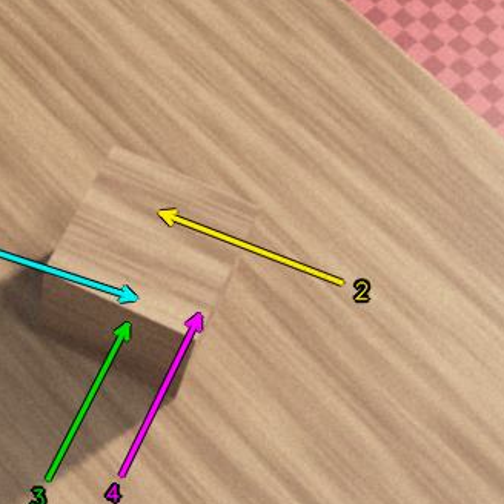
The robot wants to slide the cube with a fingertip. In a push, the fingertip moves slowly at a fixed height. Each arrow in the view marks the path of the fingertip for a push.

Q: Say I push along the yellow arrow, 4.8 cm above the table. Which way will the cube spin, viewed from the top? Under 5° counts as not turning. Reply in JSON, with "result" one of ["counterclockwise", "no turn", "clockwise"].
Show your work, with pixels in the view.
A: The push goes from [341, 282] to [161, 213].
In the view, it goes mostly left.
The center of mass is at [145, 275]. Projected to the push's height, it's at [152, 245].
The push's line passes above the center of mass.
Pushing left, above the center of mass, turns it counterclockwise.
Answer: {"result": "counterclockwise"}
